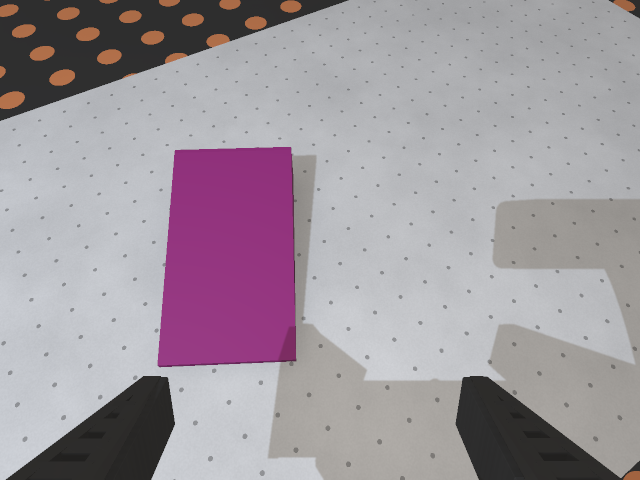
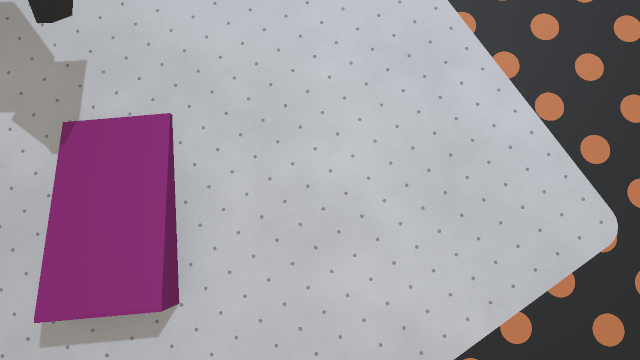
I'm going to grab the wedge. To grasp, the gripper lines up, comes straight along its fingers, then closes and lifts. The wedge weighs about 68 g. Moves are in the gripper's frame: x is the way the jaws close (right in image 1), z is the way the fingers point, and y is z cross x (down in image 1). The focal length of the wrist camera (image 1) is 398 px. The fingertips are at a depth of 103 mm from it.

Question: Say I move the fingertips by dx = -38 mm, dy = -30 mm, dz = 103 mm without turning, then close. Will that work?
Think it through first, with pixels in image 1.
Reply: Open fingertips: (158, 192) and (314, 193)
Their height above the table: 17 mm
Way in: clear.
The fingers overlap it by 8 mm from their tips.
Width at the pads: 56 mm
Once gripped, the pads press on it head-on.
Weight: about 68 g
Center of mass: (234, 228)
The pads can hold that.
Answer: Yes
